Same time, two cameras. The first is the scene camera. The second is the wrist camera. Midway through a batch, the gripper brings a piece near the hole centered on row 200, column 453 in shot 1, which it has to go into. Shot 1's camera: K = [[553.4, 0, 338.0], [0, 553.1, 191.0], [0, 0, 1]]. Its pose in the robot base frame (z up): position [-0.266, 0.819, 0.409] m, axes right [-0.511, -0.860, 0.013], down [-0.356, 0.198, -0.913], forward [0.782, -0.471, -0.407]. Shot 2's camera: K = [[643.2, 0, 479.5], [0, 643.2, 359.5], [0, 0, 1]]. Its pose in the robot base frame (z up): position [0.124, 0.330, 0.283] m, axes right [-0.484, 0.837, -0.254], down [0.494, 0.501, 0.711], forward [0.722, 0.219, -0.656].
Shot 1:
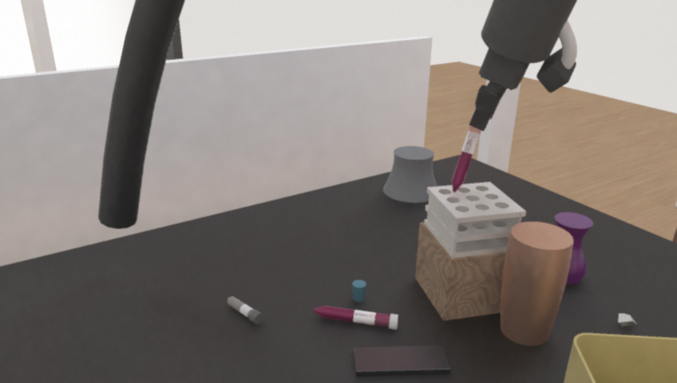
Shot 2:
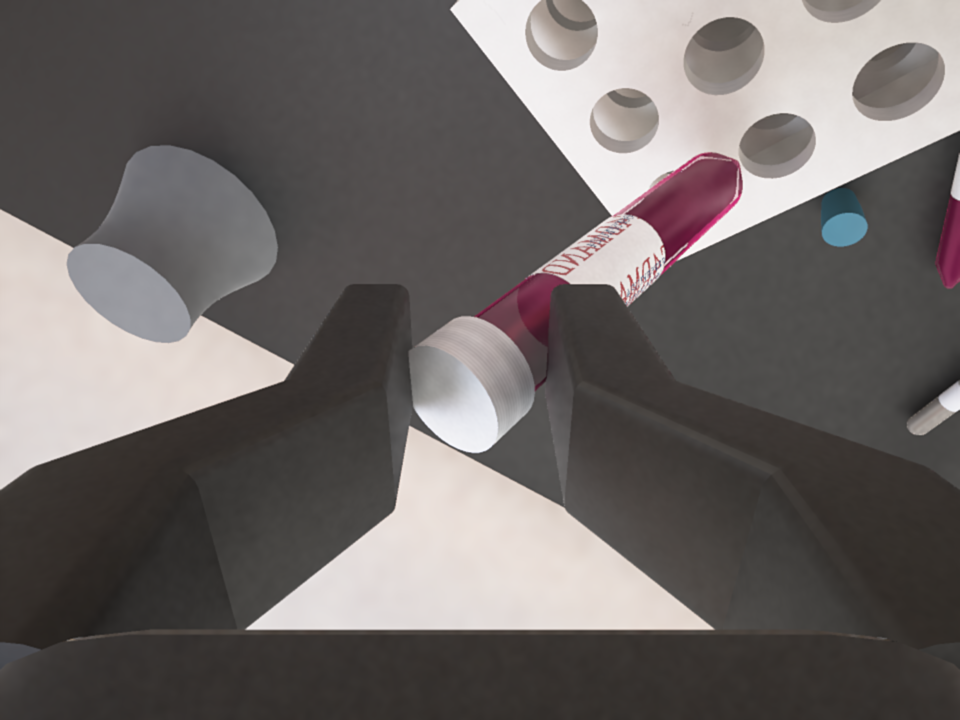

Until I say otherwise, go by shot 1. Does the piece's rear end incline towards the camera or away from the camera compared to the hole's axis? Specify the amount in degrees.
Away, 22 deg
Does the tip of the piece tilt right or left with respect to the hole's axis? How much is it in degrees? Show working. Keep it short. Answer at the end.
Tip at (453, 192)
50 mm back along its center line: (467, 152)
If it were straight, that would be at (458, 153)
The difference has a component of 9.4 px right
At about 0.87 px/mm, that's 9.4 / 0.87 = 10.8 mm
Its rear end leans asin(10.8 / 50) = 12° that way, so its tip points left
Final answer: Left, 12 deg
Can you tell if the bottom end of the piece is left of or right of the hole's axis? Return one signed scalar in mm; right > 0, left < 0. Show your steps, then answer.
Tip at (453, 192), hole at (453, 200)
Gap along the axis ≈ 5.7 mm
Pushed straight in, it lands at (453, 196)
Its miss has a component of 0.4 px left
Scale that way ≈ 0.86 px/mm
Offset = 0.4 / 0.86 = 0.5 mm
Final answer: -0.5
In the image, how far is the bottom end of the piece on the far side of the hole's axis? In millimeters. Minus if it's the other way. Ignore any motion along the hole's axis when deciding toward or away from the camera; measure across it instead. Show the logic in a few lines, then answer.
Shot 1: tip at (453, 192), hole at (453, 200)
Shot 2: tip at (732, 166), hole at (776, 147)
Let g be the gap along the axis, d the offset away from shot 1's camera, and s the offset to the right in shot 1
s ≈ -0.4 mm
In shot 1 it looks 9.0 mm out along the axis: 0.91 g + 0.41 d = 9.0
In shot 2 it looks -9.4 mm across the axis (right is positive): -0.99 d + 0.11 s = -9.4
Solving: g = 5.6 mm, d = 9.5 mm
Final answer: 9.5
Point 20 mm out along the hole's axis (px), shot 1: (455, 184)
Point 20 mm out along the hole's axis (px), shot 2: (781, 194)
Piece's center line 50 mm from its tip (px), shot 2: (627, 252)
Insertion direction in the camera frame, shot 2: [0.25, -0.71, 0.66]
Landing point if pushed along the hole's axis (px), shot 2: (732, 153)
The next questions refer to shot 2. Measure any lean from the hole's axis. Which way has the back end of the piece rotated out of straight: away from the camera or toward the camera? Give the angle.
Toward the camera, 15°
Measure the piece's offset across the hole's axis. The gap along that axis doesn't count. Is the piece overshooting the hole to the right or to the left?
left
